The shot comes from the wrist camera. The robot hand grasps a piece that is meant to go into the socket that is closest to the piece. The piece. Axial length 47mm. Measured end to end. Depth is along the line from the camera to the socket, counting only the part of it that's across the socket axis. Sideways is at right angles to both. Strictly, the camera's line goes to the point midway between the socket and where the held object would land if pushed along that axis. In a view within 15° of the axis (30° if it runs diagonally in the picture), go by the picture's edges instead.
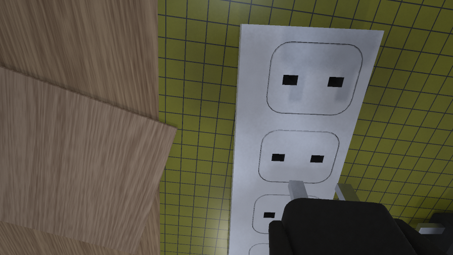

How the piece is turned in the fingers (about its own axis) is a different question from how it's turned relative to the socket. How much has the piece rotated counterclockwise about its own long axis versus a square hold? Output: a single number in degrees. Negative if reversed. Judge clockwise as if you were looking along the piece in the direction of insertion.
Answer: -2
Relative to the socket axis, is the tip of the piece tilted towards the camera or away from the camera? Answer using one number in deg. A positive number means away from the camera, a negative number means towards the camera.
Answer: -5
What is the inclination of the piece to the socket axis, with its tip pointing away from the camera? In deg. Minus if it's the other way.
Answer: -5
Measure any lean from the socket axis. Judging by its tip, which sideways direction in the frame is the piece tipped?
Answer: Right
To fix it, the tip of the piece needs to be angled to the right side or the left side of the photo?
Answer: It needs to be angled to the left side.
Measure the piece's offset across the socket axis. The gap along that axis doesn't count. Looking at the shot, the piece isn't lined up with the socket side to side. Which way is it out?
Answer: Right
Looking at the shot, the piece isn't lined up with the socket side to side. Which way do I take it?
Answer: Left
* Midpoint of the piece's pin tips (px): (318, 184)
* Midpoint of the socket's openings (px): (297, 158)
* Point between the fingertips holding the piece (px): (334, 223)
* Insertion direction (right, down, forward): [0.00, -0.42, 0.91]
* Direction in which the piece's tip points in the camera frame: [0.04, -0.53, 0.85]
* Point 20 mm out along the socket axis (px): (308, 180)
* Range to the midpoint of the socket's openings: 13.1 cm
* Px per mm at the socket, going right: 1.8
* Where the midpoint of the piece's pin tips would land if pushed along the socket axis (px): (304, 158)
